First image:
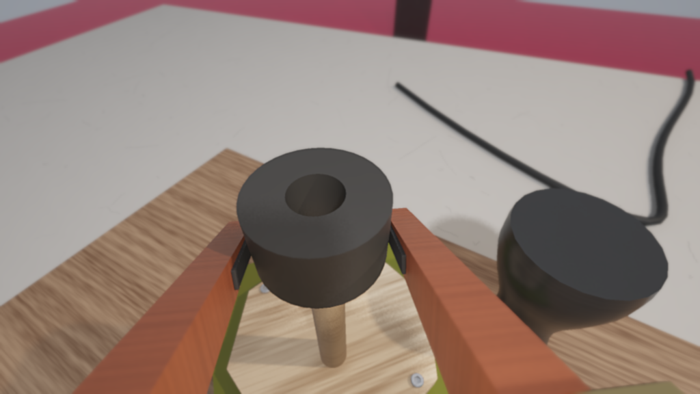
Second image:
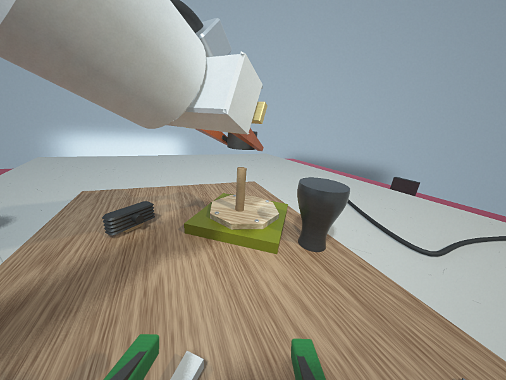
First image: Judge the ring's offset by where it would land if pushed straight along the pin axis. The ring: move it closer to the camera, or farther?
Farther
